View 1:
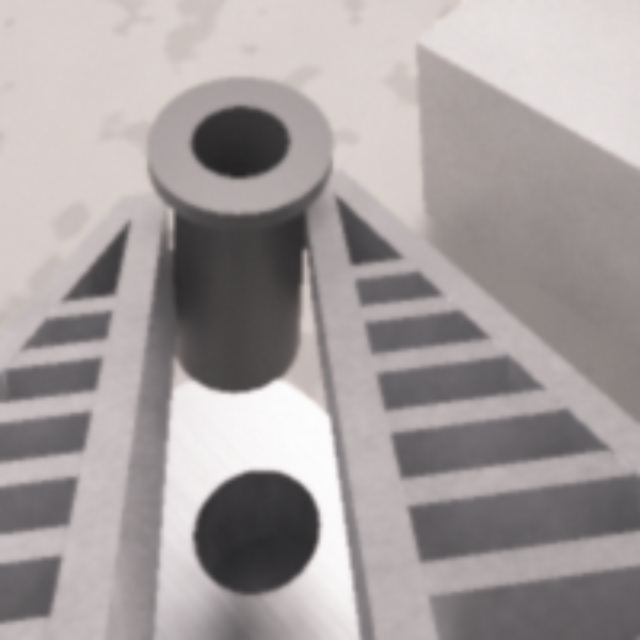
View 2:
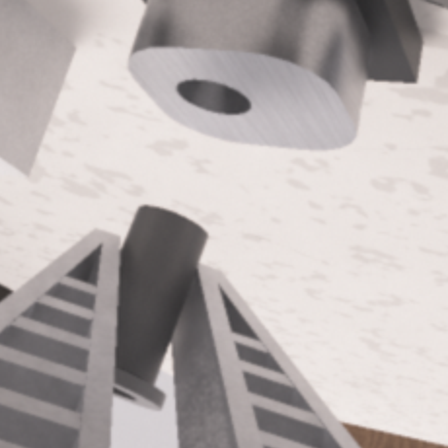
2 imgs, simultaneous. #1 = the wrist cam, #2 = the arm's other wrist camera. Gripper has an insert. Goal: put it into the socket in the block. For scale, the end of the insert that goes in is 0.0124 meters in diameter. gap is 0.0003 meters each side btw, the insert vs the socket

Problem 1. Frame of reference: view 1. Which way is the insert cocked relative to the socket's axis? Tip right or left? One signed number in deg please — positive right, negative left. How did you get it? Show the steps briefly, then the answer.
Tip at [237, 338]
20 mm back along its center line: [239, 187]
If it were straight, that would be at [216, 189]
The difference has a component of 23.0 px right
At about 11.09 px/mm, that's 23.0 / 11.09 = 2.1 mm
Its rear end leans asin(2.1 / 20) = 6° that way, so its tip points left
So: -6

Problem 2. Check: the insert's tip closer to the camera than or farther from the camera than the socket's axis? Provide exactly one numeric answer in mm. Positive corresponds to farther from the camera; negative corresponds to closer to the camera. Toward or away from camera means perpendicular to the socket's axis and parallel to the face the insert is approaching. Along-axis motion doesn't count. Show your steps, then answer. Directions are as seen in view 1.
View 1: tip at [237, 338], socket at [257, 529]
View 2: tip at [172, 222], socket at [213, 97]
Let g be the gap along the axis, d the offset away from view 1's camera, and s the offset to the right in view 1
s ≈ 0.5 mm
In view 1 it looks 16.2 mm out along the axis: 0.55 g + 0.84 d = 16.2
In view 2 it looks 20.8 mm out along the axis: 0.93 g + 0.38 d - 0.03 s = 20.8
Solving: g = 19.8 mm, d = 6.3 mm
So: 6.3
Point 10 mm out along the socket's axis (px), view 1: [248, 465]
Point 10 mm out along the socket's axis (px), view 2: [198, 154]
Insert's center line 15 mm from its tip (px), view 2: [136, 315]
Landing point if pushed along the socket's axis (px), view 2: [204, 109]
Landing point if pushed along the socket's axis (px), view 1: [254, 468]
